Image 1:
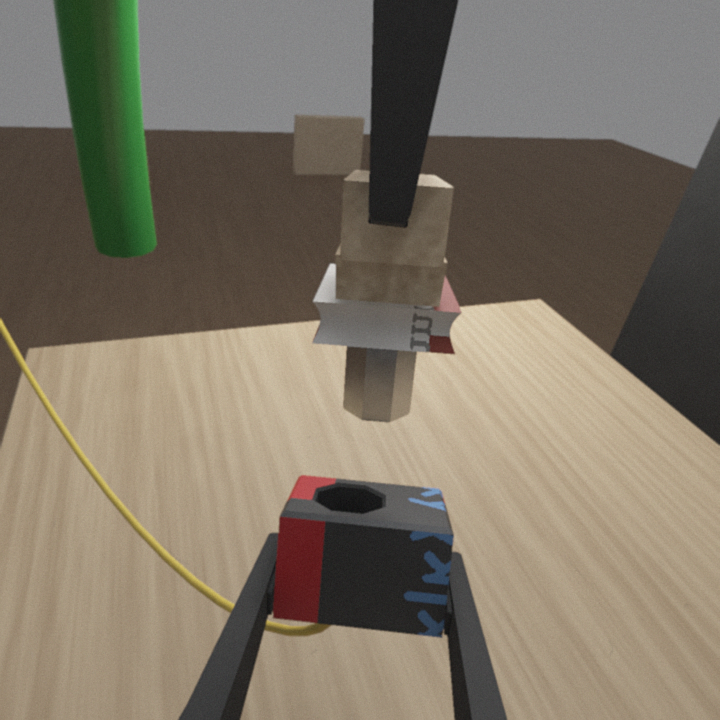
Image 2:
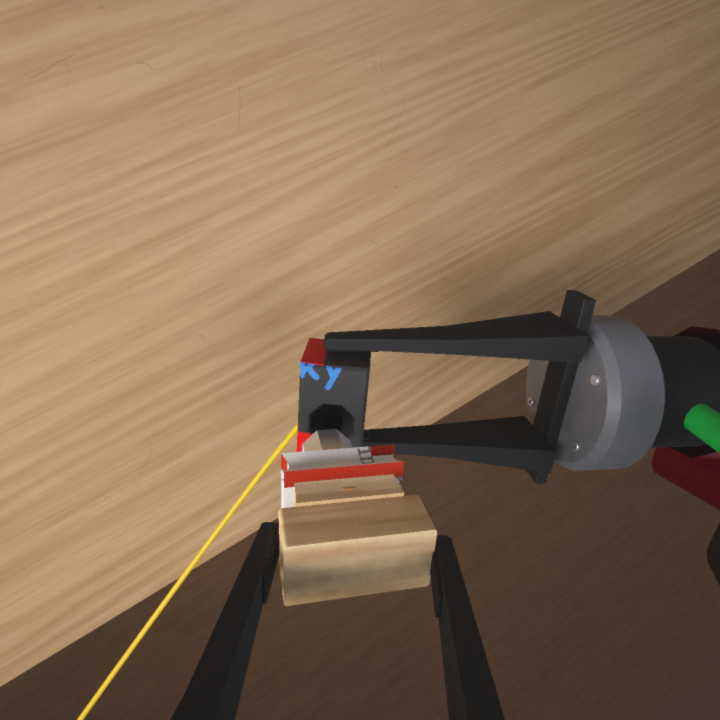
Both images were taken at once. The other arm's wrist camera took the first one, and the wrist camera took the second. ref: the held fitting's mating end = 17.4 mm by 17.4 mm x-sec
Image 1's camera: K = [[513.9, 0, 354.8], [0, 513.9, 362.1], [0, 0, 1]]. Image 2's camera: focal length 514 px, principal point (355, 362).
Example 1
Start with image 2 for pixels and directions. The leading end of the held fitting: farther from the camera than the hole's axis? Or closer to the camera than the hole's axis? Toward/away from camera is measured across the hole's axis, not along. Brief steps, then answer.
Image 2: tip at (325, 448), hole at (331, 424)
Image 1: tip at (376, 406), hole at (349, 497)
Let g be the gap along the axis, d the offset away from image 2's camera, and s the offset to the right in image 2
s ≈ -0.5 mm
In image 2 it looks 9.0 mm out along the axis: 0.51 g + 0.86 d = 9.0
In image 1 it looks 23.9 mm out along the axis: 0.92 g + 0.05 d - 0.38 s = 23.9
Solving: g = 26.0 mm, d = -5.0 mm
Answer: Closer
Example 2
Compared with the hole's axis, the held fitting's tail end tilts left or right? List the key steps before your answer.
Tip at (325, 448)
50 mm back along its center line: (354, 547)
If it were straight, that would be at (307, 547)
The difference has a component of 47.1 px right
At about 3.58 px/mm, that's 47.1 / 3.58 = 13.2 mm
Its tail end leans asin(13.2 / 50) = 15° that way, so its tip points left
Answer: Right
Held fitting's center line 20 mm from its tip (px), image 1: (382, 335)
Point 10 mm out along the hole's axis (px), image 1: (352, 461)
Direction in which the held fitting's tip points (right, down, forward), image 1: [-0.06, 0.92, 0.39]
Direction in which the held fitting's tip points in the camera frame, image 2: [-0.21, -0.41, 0.89]
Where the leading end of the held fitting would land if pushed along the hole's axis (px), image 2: (332, 414)
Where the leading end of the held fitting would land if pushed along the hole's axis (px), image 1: (367, 498)
